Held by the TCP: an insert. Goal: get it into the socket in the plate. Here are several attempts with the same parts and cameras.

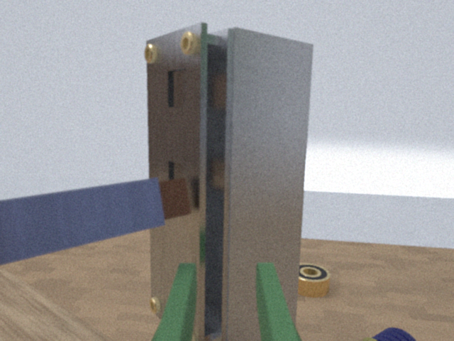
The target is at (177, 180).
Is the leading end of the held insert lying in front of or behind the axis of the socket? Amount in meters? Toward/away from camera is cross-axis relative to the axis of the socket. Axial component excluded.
In front, 0.0073 m
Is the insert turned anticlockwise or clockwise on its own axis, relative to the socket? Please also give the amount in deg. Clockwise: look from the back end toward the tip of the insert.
Anticlockwise, 15°
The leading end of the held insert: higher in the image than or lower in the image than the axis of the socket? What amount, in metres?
Lower, 0.0058 m
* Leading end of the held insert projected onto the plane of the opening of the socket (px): (189, 195)
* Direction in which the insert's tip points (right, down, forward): [0.78, -0.12, 0.62]

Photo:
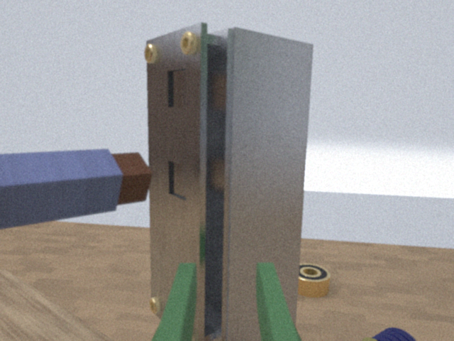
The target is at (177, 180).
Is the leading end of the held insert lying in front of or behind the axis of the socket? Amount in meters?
In front, 0.0007 m
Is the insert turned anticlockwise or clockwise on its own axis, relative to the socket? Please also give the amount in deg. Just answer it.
Clockwise, 28°
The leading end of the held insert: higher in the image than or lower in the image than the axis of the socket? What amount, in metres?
Higher, 0.0027 m
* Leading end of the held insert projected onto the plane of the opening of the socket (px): (177, 172)
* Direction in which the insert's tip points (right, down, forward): [0.79, -0.09, 0.60]

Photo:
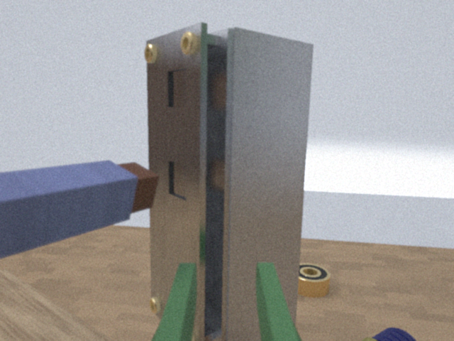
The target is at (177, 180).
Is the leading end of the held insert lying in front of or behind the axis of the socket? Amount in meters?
Behind, 0.0001 m
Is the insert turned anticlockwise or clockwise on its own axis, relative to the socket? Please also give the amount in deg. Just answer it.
Clockwise, 16°
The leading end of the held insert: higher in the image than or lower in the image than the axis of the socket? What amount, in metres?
0.0000 m
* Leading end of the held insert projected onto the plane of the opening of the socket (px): (177, 180)
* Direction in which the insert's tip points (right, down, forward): [0.56, -0.12, 0.82]

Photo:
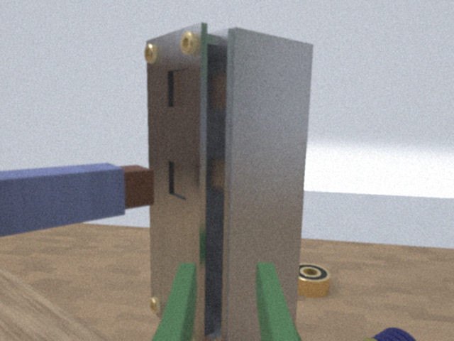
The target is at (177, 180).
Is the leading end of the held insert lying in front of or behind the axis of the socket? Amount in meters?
0.0000 m
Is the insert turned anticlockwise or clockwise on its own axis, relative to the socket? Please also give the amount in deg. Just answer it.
0°
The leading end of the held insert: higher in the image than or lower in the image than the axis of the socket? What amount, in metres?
0.0000 m
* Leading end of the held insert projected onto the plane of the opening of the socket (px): (177, 180)
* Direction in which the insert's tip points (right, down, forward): [0.78, -0.09, 0.61]

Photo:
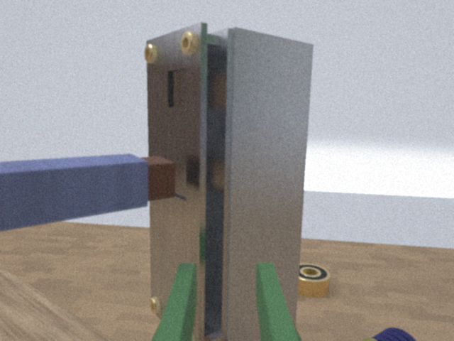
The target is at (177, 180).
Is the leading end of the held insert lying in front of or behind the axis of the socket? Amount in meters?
In front, 0.0032 m
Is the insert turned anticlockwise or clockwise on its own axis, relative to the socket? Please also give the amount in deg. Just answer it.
Clockwise, 4°
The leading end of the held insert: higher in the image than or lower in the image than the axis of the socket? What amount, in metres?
Higher, 0.0019 m
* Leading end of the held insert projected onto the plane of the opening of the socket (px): (180, 174)
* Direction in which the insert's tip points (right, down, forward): [0.78, -0.09, 0.61]

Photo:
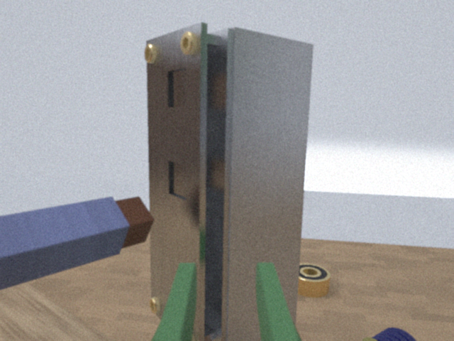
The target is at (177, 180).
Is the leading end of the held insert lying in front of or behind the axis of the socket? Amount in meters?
Behind, 0.0094 m
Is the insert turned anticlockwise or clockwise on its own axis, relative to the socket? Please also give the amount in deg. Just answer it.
Clockwise, 33°
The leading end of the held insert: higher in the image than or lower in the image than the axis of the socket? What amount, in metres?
Lower, 0.0118 m
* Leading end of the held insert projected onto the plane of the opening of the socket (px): (169, 213)
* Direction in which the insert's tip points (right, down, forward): [0.72, -0.11, 0.69]

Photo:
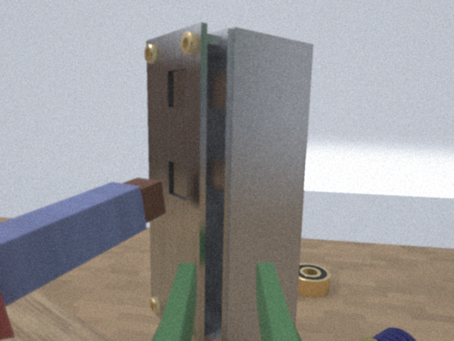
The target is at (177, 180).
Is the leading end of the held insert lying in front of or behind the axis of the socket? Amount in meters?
Behind, 0.0036 m
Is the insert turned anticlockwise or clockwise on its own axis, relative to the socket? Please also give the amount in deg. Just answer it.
0°
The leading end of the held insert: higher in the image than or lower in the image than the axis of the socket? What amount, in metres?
Lower, 0.0039 m
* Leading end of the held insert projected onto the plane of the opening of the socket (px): (173, 191)
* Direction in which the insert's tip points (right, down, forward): [0.56, -0.28, 0.78]

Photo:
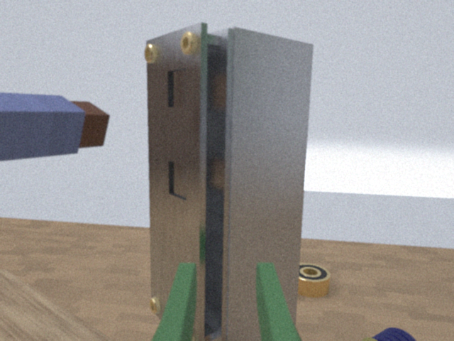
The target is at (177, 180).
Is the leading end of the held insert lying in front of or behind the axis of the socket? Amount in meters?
Behind, 0.0150 m
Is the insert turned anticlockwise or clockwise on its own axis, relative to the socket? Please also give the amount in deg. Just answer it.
Clockwise, 22°
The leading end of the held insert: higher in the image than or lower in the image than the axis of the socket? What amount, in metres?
Higher, 0.0217 m
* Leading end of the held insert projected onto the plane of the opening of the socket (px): (154, 123)
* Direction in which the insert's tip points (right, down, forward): [0.56, -0.13, 0.82]
